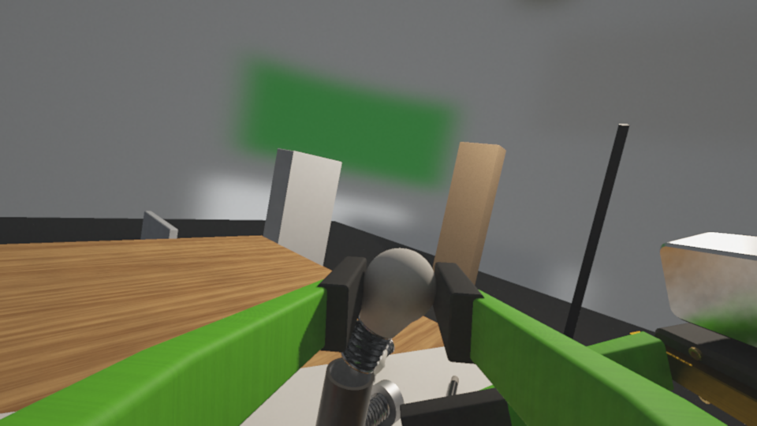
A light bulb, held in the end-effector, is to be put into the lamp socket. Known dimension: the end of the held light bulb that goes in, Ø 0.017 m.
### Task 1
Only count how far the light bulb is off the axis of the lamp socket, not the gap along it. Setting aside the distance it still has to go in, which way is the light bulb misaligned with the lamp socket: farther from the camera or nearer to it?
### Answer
Nearer

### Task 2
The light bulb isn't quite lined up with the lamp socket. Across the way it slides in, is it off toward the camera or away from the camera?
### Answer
toward

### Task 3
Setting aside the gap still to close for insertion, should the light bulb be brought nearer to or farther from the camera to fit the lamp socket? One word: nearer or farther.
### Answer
farther

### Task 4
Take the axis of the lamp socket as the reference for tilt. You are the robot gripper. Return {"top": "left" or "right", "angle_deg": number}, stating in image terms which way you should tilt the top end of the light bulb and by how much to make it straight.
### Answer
{"top": "left", "angle_deg": 18}

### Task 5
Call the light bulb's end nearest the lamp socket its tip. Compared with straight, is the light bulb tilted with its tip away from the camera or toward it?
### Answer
It's tilted with its tip toward the camera.

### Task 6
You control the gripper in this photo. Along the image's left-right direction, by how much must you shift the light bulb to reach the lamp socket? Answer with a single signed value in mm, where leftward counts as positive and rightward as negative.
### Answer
+1.6 mm

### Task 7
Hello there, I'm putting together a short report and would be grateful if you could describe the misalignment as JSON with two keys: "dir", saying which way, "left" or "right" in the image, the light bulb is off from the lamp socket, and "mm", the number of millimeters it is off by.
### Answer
{"dir": "right", "mm": 1.6}

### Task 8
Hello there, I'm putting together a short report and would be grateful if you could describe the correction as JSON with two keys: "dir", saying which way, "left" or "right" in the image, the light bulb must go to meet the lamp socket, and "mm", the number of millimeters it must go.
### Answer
{"dir": "left", "mm": 1.6}
